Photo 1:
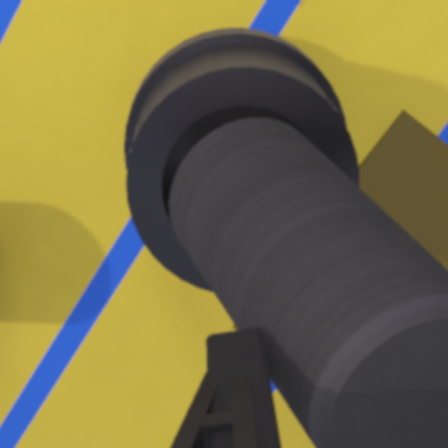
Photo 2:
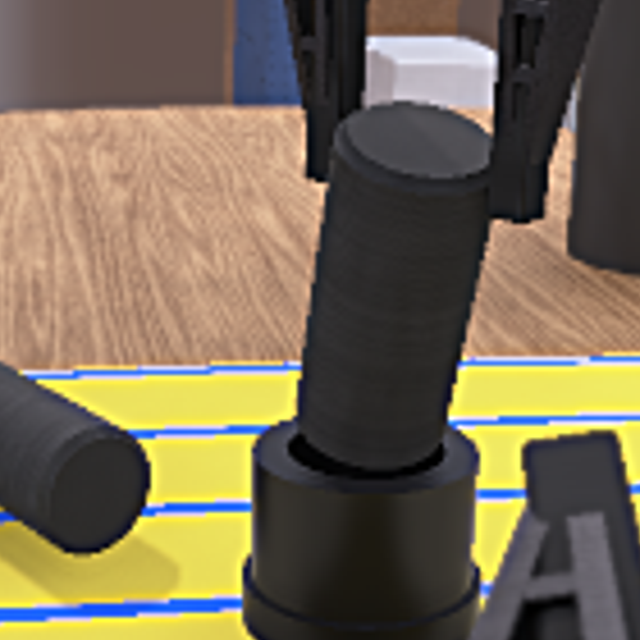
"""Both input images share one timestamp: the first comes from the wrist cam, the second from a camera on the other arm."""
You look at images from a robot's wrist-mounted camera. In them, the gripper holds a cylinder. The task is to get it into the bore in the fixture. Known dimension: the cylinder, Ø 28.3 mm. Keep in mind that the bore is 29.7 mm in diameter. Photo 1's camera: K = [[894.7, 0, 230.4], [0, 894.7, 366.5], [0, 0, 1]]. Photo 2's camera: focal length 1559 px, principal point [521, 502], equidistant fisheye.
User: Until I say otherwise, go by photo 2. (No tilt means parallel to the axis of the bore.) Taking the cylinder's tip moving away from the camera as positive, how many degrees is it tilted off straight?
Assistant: 19°

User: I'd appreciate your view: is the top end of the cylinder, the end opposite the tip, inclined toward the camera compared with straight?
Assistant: Yes

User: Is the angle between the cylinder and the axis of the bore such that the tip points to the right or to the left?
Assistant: Left

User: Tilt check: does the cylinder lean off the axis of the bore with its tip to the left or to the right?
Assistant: Left

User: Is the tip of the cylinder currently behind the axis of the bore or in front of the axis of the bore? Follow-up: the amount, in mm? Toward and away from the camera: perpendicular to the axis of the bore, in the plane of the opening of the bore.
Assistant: 0.9 mm behind

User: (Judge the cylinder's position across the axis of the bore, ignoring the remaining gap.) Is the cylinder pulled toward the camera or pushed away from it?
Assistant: pushed

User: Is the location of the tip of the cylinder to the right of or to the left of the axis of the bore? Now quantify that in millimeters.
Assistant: 0.3 mm right
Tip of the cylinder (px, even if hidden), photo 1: [242, 190]
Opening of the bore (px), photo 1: [243, 188]
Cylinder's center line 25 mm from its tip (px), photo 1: [299, 258]
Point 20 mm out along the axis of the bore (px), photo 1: [249, 224]
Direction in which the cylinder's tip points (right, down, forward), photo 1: [-0.35, -0.57, 0.74]
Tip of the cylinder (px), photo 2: [368, 425]
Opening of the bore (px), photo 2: [366, 448]
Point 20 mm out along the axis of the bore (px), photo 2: [370, 346]
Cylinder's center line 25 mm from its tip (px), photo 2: [388, 318]
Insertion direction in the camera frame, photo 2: [-0.07, 0.91, 0.40]
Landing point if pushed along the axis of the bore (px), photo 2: [367, 447]
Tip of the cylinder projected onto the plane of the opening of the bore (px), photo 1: [240, 183]

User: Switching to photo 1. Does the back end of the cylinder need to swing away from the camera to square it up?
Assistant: No

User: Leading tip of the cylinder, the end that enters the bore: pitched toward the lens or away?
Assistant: Toward the lens
